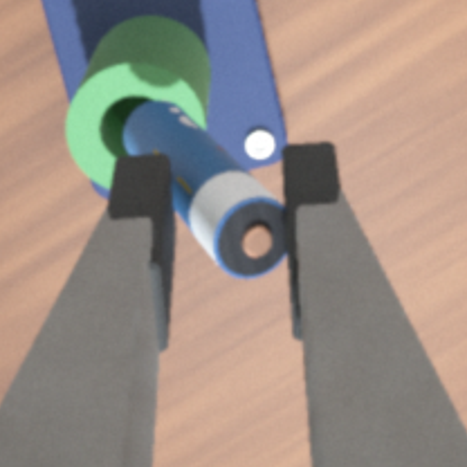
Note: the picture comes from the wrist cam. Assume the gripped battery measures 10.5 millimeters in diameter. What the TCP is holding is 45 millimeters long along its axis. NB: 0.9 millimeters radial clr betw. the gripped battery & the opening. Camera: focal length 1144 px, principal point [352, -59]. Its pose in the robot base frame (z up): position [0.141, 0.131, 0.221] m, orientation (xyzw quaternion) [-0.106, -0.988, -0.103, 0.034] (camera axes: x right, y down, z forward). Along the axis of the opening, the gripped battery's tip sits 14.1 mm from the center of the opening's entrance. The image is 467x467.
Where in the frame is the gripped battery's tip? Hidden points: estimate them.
[156, 131]
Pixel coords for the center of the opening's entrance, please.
[136, 129]
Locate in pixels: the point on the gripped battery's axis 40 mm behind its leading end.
[243, 226]
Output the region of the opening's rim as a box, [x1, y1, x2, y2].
[99, 95, 172, 163]
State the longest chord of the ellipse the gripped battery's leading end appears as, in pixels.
66 px
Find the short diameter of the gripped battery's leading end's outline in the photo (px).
59 px
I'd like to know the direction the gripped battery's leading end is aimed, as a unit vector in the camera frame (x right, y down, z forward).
[-0.43, -0.15, 0.89]
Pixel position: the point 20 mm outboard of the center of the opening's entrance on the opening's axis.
[123, 176]
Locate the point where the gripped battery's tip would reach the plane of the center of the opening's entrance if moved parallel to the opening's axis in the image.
[162, 101]
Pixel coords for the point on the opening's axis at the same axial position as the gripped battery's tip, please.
[127, 161]
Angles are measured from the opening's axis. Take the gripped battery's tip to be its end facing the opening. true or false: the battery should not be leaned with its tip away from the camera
true
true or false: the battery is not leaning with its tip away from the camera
false
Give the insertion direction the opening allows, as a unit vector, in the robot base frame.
[0.00, 0.00, -1.00]
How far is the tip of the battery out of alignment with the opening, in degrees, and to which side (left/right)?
19 degrees, left
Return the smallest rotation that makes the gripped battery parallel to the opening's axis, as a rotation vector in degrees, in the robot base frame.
[2, 20, 0]
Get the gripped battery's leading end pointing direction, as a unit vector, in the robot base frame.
[0.34, -0.04, -0.94]
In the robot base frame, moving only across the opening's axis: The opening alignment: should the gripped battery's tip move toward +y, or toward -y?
+y
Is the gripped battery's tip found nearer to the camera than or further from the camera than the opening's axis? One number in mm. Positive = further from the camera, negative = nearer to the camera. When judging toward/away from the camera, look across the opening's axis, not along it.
-6
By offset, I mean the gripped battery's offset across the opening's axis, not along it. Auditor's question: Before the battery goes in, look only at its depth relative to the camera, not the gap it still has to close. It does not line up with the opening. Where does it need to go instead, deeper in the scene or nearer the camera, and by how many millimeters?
Deeper in the scene, 6 mm
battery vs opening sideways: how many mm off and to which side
3 mm, right
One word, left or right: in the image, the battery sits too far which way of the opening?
right
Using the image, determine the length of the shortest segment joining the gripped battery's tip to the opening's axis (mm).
7 mm
